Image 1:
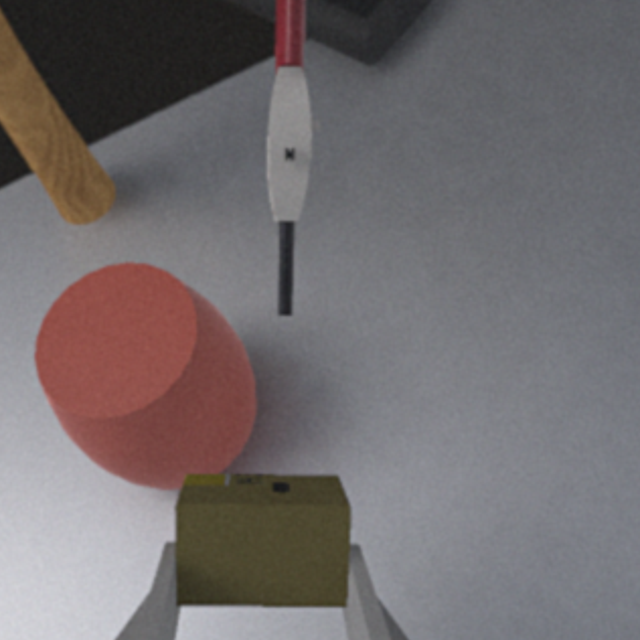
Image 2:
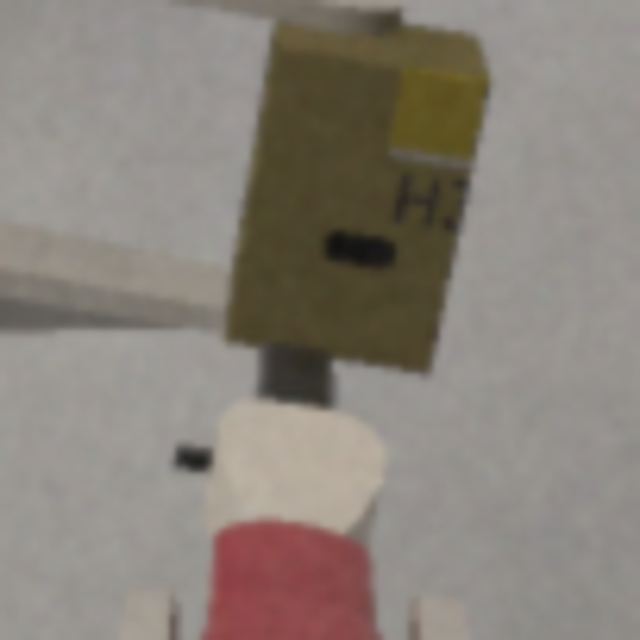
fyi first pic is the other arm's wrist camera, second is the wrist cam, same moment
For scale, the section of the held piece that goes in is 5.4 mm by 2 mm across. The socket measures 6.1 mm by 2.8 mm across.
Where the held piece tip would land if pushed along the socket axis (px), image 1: [281, 496]
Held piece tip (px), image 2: [295, 357]
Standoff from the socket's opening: 27 mm
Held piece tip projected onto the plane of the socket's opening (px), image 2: [296, 239]
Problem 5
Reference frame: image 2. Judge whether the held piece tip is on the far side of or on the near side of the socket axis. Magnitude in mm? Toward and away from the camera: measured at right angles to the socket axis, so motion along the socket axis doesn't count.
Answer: 1 mm to the near side
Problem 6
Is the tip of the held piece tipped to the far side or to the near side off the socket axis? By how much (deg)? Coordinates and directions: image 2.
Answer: 0°
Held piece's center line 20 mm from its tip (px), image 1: [287, 162]
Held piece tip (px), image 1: [284, 315]
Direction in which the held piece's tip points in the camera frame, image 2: [0.00, -0.36, 0.93]
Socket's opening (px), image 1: [280, 487]
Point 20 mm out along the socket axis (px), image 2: [365, 336]
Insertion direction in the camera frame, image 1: [-0.01, 0.97, 0.26]
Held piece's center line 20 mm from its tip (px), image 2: [294, 472]
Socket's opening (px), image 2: [359, 250]
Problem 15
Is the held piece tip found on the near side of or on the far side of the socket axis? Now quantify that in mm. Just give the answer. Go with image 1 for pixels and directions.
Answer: 5 mm to the near side
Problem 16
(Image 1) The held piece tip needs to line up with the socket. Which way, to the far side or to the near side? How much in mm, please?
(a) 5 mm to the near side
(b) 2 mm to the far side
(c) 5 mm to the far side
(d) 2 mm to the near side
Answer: c
